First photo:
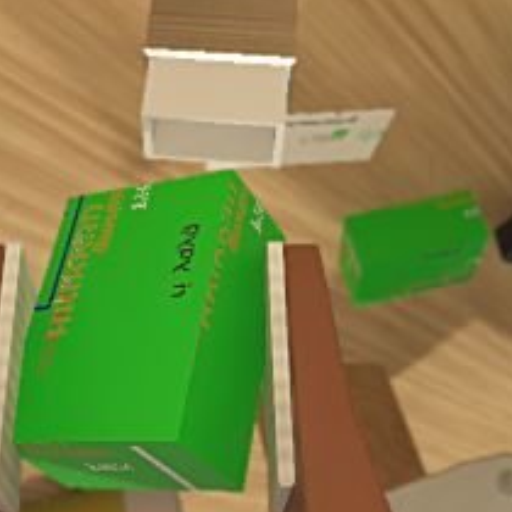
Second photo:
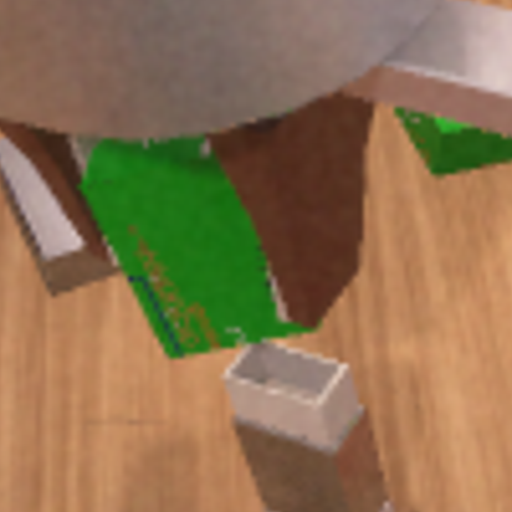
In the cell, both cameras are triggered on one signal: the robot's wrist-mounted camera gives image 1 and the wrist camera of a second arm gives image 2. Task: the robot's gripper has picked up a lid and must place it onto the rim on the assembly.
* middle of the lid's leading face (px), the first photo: (177,215)
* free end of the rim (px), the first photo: (212,141)
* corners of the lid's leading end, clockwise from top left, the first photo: (69,195), (234,166), (286,235), (130,255)
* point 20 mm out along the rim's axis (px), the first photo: (199,275)
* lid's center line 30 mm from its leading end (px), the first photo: (123,442)
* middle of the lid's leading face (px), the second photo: (247,314)
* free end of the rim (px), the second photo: (284,370)
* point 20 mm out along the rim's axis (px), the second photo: (254,276)
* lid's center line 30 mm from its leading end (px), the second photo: (176,153)
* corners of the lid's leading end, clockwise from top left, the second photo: (180,298), (324,268), (321,331), (168,361)
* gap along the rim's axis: 12 mm
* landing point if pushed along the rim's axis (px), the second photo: (264,366)
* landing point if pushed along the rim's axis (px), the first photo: (185,141)
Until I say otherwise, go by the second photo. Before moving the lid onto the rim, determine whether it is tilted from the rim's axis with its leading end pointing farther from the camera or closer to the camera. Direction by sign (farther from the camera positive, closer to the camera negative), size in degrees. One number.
-4
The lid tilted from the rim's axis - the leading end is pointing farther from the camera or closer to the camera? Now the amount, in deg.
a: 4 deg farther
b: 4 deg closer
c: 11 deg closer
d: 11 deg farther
b
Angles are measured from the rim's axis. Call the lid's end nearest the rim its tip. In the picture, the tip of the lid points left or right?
right
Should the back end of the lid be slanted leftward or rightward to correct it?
It should be slanted rightward.
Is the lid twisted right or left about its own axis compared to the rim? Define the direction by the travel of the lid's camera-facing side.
right
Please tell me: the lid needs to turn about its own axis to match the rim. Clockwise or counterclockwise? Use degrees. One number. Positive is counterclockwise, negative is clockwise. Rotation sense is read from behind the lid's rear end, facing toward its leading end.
-29
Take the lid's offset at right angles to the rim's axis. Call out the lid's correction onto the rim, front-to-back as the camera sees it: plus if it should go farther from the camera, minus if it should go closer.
-2 mm
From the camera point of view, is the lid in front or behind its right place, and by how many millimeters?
Behind, 2 mm
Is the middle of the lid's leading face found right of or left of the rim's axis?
left
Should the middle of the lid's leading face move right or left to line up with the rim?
right
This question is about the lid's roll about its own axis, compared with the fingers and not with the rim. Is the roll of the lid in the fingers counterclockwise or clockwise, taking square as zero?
counterclockwise
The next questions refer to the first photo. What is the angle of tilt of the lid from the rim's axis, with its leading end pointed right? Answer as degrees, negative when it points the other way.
6
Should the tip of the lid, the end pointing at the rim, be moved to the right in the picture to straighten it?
No
